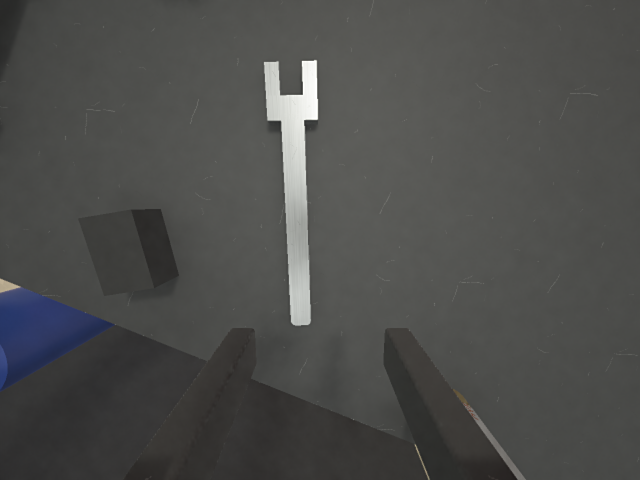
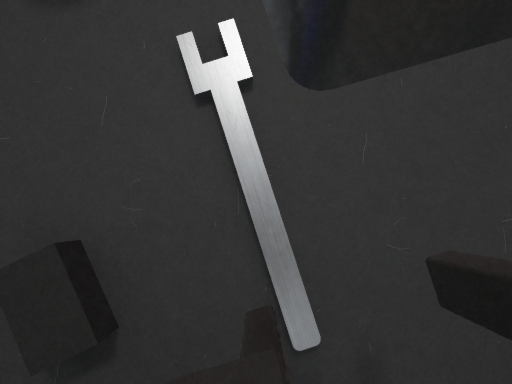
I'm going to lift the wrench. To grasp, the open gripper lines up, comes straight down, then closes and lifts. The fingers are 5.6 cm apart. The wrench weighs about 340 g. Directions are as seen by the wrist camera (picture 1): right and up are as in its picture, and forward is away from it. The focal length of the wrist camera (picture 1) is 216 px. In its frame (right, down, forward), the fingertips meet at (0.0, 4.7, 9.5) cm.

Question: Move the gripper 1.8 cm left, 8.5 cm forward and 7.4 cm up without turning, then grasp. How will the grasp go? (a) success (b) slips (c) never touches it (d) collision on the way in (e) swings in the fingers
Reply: a

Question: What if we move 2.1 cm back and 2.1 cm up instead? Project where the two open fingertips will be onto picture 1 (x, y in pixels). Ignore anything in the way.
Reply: (238, 317) and (401, 316)

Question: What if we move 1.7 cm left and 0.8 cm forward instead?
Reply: (225, 339) and (343, 338)

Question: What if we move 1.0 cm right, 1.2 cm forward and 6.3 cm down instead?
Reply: (284, 462) and (397, 462)

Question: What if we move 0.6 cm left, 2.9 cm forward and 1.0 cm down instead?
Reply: (260, 340) and (358, 340)

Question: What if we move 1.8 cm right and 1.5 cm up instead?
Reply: (297, 312) and (425, 312)

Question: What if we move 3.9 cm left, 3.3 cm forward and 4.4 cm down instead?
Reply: (206, 393) and (301, 393)

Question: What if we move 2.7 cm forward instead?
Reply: (270, 323) and (369, 323)

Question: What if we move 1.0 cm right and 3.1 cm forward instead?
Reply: (288, 320) and (384, 320)
